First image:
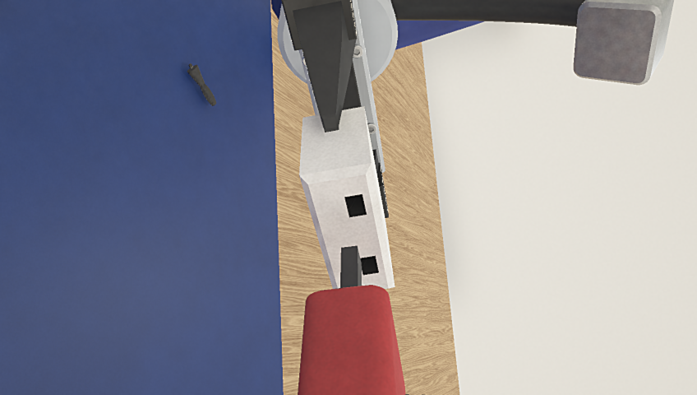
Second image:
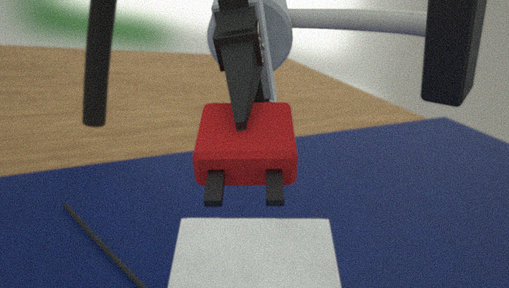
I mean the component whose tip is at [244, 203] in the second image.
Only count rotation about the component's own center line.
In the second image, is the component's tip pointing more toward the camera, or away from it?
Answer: toward
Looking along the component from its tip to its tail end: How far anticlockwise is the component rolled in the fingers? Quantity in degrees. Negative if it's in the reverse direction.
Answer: -8
